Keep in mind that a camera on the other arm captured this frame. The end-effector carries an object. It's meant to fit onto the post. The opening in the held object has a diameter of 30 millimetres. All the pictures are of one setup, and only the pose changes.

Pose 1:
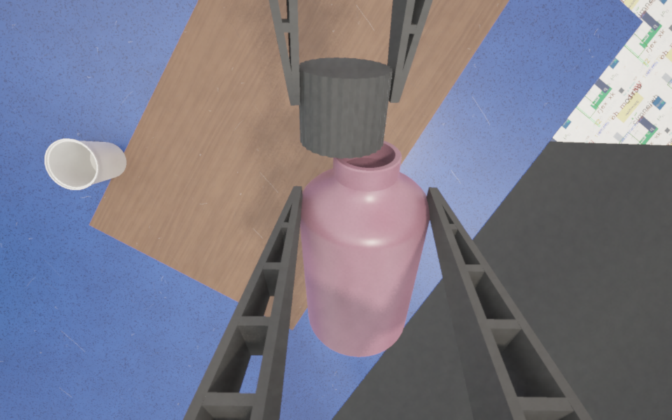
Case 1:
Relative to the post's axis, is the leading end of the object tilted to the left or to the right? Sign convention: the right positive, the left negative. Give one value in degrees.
-1.6
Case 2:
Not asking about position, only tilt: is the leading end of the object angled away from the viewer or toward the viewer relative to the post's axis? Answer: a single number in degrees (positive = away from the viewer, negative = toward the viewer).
-4.1
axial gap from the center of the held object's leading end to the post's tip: 2 mm

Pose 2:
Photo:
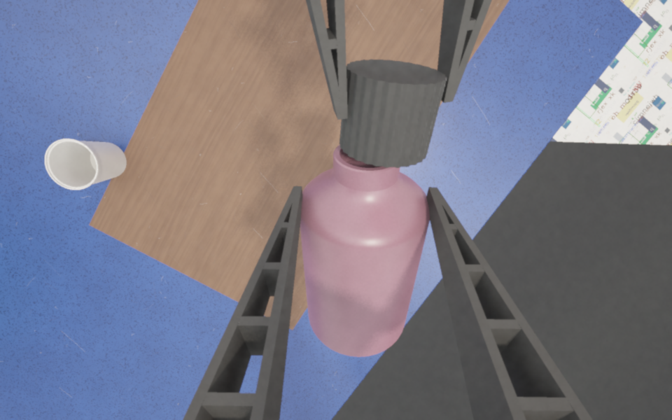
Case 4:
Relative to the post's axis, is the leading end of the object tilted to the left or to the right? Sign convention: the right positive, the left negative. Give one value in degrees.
-3.7
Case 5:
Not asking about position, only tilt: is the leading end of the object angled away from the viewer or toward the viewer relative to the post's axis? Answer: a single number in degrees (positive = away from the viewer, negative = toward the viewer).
-4.2
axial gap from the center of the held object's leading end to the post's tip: 3 mm

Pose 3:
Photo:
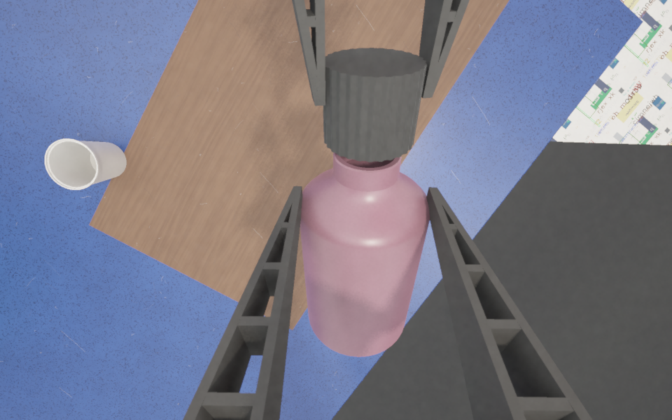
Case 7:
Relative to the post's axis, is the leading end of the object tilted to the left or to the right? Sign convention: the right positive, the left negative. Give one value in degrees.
0.0
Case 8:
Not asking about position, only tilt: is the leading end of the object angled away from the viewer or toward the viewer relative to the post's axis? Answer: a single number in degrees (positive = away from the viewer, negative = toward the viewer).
0.0
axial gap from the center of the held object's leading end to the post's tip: 6 mm

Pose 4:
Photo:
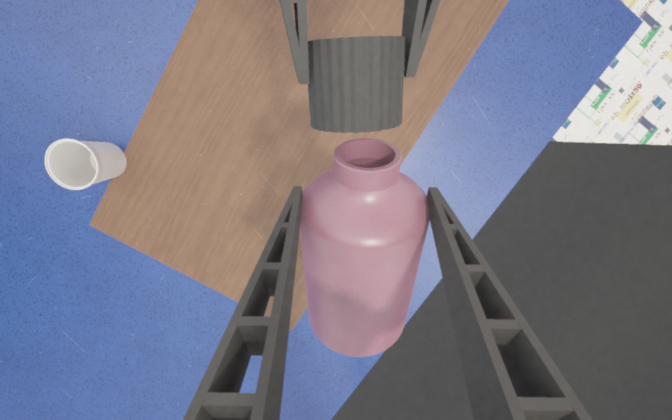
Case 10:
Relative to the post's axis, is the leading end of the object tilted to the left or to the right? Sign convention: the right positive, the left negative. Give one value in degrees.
3.6
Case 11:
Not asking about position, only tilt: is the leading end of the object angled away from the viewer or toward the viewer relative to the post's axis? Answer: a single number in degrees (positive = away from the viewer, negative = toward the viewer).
-14.6
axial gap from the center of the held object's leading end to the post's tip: 12 mm

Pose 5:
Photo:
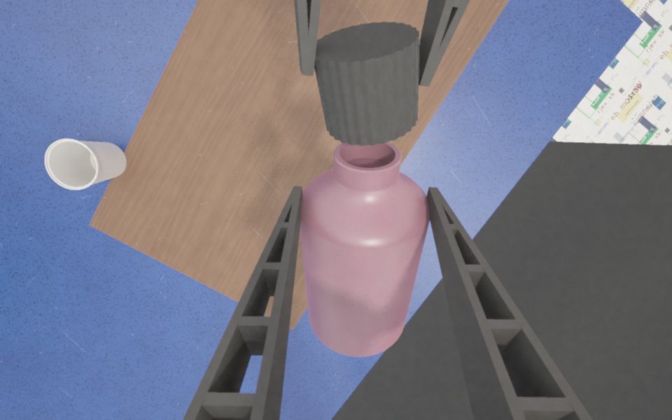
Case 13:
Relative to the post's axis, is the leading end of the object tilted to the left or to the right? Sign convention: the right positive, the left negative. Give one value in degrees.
8.4
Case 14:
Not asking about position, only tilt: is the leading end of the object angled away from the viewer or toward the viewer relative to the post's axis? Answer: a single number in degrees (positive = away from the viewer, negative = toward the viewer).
6.0
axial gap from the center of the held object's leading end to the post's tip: 13 mm

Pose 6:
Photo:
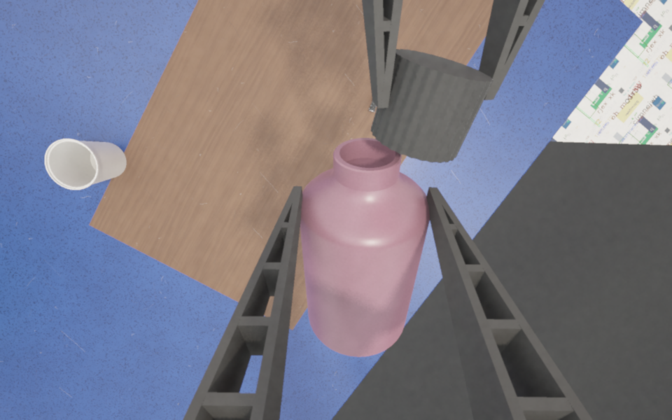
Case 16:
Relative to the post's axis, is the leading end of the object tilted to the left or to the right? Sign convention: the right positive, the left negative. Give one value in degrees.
-11.9
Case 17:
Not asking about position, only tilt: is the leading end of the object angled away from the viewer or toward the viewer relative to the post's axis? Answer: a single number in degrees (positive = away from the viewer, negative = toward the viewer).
-6.0
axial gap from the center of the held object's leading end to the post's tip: 6 mm

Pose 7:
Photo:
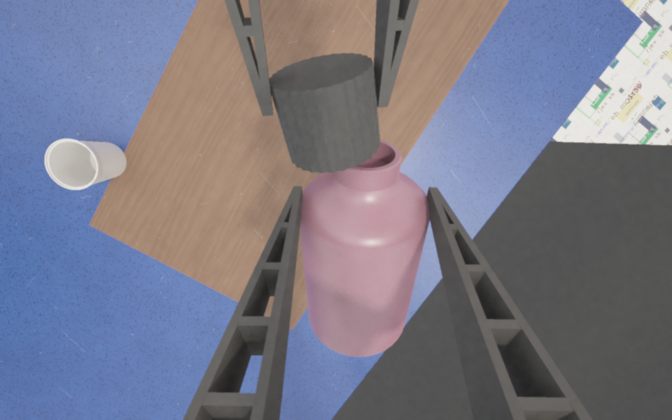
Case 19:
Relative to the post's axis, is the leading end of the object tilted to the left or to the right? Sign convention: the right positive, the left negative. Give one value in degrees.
9.7
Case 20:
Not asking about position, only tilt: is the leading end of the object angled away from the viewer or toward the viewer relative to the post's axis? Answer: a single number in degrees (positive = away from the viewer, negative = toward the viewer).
0.9
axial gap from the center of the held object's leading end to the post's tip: 5 mm

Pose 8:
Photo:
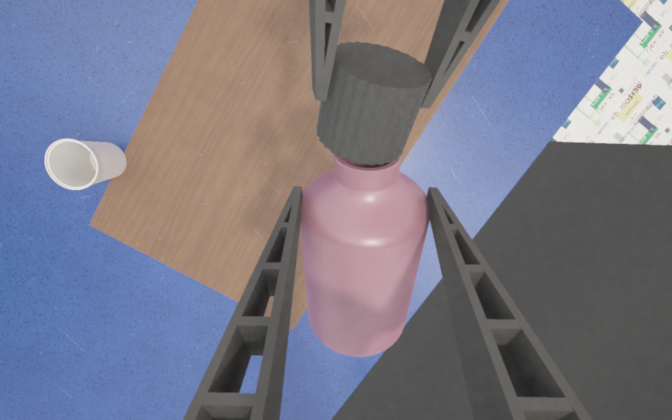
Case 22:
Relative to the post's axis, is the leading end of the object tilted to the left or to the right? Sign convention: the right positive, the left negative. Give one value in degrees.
-10.9
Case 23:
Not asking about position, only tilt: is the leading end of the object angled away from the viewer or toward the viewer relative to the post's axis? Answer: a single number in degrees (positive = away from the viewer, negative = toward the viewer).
5.4
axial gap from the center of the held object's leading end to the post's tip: 7 mm
